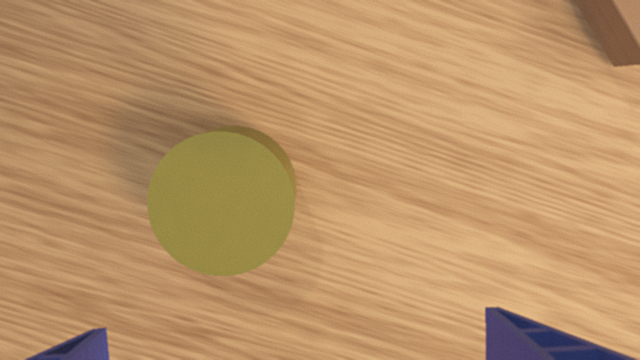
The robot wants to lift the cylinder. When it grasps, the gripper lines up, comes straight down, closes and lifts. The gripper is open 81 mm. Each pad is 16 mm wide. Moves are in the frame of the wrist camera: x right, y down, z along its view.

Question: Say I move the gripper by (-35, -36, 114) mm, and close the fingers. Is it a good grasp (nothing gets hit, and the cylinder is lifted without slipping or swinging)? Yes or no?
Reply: Yes

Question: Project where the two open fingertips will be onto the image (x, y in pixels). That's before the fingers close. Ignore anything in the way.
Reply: (123, 189) and (322, 179)

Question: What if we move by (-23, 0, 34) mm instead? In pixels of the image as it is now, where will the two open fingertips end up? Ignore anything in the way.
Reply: (67, 325) and (365, 308)

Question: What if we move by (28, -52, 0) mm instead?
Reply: (241, 122) and (615, 103)

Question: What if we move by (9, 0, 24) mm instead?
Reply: (179, 334) and (494, 317)
